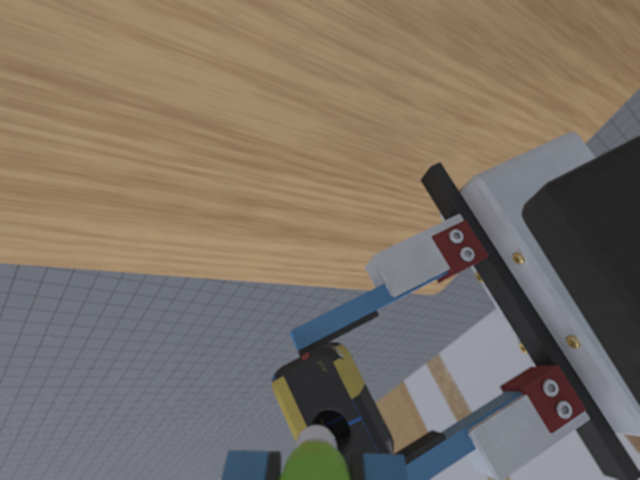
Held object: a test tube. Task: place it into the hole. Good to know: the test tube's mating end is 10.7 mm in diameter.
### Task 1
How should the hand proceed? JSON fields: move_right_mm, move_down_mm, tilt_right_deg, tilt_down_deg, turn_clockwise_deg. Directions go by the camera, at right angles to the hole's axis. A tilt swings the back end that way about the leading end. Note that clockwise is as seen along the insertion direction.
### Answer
{"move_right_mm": -0.5, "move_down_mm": 2.6, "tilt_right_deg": -12, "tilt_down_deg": 7, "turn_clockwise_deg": 0}

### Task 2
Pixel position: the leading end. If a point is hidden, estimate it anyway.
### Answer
[316, 446]

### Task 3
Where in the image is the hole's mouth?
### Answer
[329, 432]

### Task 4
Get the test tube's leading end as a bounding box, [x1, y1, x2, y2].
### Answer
[297, 426, 334, 467]

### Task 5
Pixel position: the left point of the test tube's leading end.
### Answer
[297, 446]

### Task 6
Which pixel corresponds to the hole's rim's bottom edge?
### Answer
[329, 455]

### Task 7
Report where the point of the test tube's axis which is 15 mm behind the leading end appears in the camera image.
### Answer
[315, 460]

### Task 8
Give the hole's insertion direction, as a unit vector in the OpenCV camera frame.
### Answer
[0.20, 0.16, 0.97]

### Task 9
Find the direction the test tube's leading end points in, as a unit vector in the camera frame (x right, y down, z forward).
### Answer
[0.00, 0.28, 0.96]

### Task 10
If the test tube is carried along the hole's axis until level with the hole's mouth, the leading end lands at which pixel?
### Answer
[330, 424]
